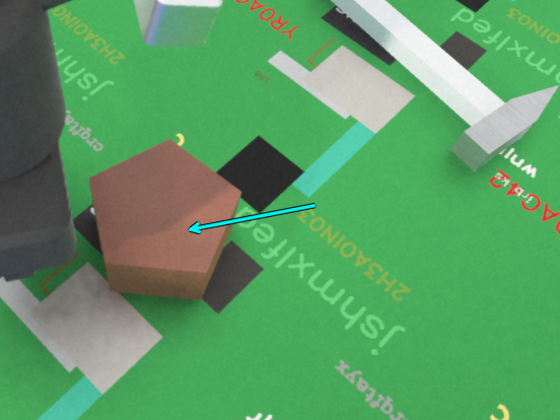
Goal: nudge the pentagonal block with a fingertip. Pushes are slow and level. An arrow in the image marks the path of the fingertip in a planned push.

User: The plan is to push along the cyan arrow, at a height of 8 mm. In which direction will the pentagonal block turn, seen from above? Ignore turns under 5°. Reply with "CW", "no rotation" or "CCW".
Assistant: no rotation
